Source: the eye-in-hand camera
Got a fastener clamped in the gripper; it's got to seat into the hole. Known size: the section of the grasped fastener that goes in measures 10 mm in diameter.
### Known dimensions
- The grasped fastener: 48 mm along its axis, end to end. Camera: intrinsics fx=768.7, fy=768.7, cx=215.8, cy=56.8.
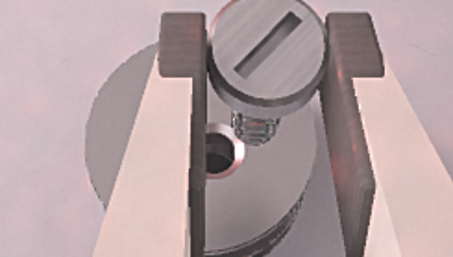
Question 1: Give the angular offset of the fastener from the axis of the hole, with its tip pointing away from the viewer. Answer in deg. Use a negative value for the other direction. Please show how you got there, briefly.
If it were straight, the fastener would be seen about 22° from end-on
It's seen about 14° from end-on
Its top leans 22 - 14 = 8° toward the viewer, so its tip points away from the viewer
=> 8
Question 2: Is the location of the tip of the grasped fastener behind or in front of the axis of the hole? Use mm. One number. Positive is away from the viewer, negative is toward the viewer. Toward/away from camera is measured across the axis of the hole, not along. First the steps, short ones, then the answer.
Tip at [254, 123], hole at [213, 150]
Gap along the axis ≈ 34.5 mm
Pushed straight in, it lands at [248, 174]
Its miss has a component of 21.9 px toward the viewer
Scale that way ≈ 3.79 px/mm
Offset = 21.9 / 3.79 = 5.8 mm
=> -5.8
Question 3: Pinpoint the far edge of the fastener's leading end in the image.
[255, 101]
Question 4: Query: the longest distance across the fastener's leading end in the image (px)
46 px
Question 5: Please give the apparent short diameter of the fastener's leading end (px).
44 px
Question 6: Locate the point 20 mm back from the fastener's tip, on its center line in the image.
[258, 97]
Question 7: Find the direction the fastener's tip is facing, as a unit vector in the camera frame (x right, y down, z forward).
[0.00, 0.33, 0.94]
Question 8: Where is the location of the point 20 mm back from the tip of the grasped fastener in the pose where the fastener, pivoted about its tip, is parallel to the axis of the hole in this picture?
[258, 84]
